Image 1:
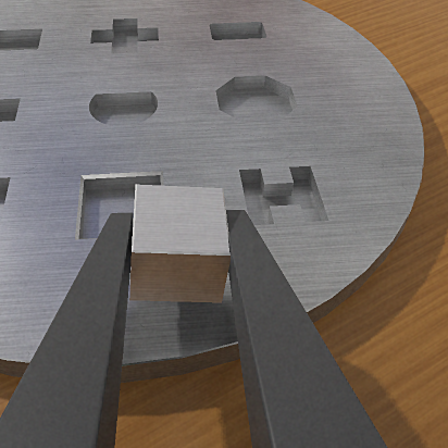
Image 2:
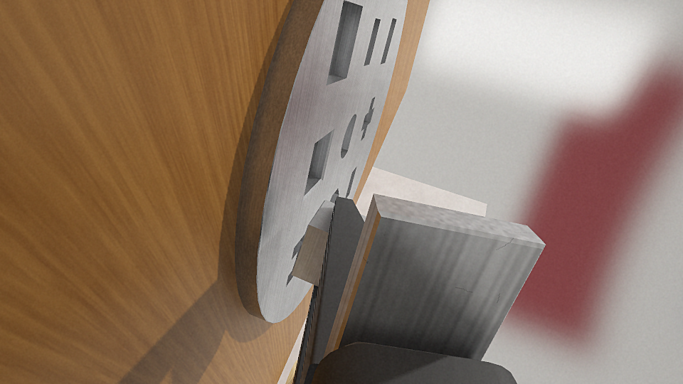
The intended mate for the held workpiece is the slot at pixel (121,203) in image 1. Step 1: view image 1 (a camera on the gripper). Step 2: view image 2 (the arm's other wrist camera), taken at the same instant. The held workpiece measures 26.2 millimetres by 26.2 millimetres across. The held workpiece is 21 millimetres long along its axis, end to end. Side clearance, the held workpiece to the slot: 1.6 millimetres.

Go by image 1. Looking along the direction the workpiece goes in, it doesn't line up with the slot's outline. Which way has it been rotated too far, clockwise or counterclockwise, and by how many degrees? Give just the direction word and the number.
clockwise 2
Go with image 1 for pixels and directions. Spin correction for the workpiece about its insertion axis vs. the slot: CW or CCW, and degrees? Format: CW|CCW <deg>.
CCW 2
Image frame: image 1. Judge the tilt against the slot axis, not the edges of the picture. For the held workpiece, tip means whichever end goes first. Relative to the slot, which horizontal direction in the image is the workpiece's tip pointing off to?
Left
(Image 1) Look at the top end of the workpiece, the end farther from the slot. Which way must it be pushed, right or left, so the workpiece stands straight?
Left
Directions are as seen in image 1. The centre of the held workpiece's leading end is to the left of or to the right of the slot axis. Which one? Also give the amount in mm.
Right, 15.9 mm
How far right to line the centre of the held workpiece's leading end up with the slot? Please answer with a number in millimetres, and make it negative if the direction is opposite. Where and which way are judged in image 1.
-15.9
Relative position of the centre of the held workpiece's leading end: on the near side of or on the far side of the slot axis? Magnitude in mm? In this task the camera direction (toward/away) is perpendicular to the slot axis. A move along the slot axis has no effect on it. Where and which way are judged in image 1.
Near side, 39.4 mm
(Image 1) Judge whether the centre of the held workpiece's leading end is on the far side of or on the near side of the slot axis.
Near side
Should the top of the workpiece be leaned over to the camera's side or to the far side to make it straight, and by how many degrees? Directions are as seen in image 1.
To the camera's side, 3 degrees.
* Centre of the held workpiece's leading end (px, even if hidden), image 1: [175, 266]
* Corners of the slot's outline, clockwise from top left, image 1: [83, 177], [160, 173], [163, 231], [78, 236]
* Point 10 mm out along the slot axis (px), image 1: [119, 184]
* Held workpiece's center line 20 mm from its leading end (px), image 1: [180, 220]
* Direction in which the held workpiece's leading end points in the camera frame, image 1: [-0.09, 0.78, 0.62]
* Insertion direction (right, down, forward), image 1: [0.00, 0.74, 0.68]
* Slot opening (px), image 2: [319, 164]
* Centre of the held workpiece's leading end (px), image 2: [308, 235]
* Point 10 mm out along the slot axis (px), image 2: [337, 169]
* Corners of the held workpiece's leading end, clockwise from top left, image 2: [324, 200], [308, 244], [291, 273], [308, 224]
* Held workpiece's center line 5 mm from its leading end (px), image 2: [318, 239]
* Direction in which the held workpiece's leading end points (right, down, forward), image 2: [-0.92, -0.38, 0.06]
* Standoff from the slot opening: 12.4 mm
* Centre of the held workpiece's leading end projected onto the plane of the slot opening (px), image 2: [282, 226]
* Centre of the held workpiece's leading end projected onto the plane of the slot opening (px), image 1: [175, 289]
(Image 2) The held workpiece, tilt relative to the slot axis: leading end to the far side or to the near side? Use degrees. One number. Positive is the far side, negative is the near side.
-6
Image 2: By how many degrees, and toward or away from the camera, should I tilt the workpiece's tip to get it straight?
6 degrees, away from the camera.
